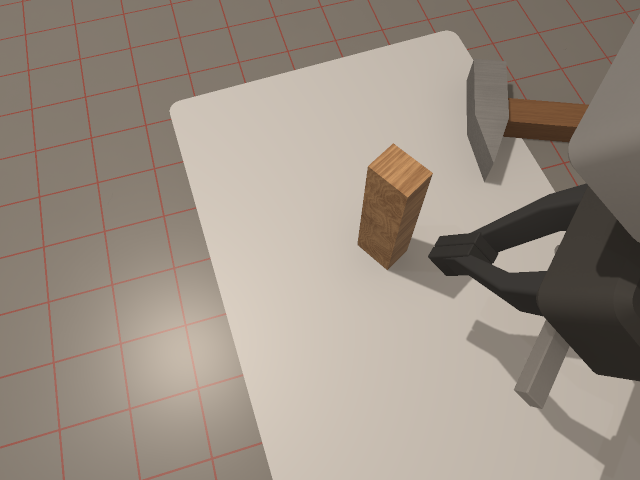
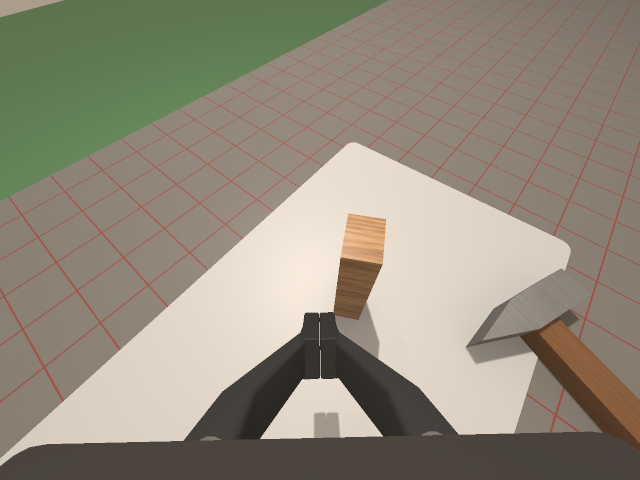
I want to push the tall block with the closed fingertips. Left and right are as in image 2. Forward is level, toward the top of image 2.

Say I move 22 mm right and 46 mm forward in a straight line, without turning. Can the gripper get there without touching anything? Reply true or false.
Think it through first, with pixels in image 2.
Path of the gripper's tip: (319, 328) to (357, 247)
Height above the table: 78 mm to 78 mm
After 25 mm, a finger hits the tall block at (352, 270).
Answer: false
